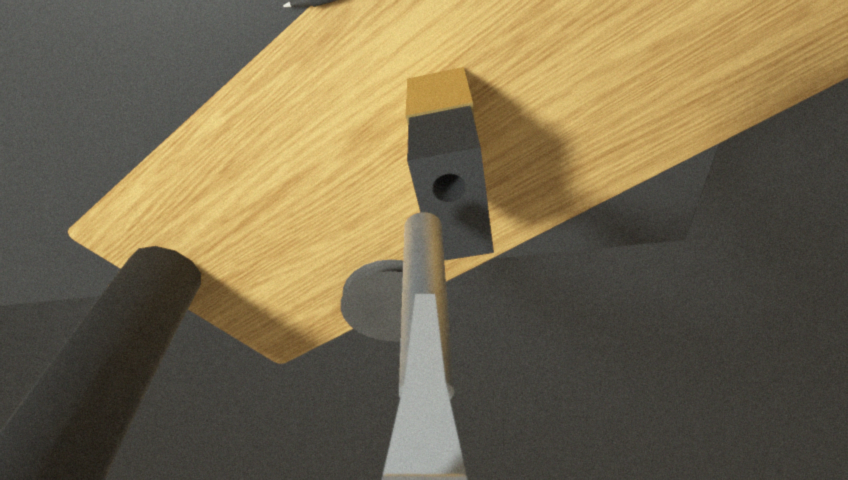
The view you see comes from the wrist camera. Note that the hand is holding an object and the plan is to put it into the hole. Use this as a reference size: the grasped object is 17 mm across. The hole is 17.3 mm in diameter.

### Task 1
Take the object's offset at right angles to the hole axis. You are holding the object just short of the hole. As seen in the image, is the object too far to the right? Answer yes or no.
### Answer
No

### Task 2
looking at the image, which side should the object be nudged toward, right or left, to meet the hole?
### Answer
right

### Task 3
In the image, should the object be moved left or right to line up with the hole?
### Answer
Right

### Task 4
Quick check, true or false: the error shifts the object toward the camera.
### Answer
True

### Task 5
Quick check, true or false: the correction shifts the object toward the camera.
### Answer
False

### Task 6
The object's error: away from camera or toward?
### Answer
Toward the camera.
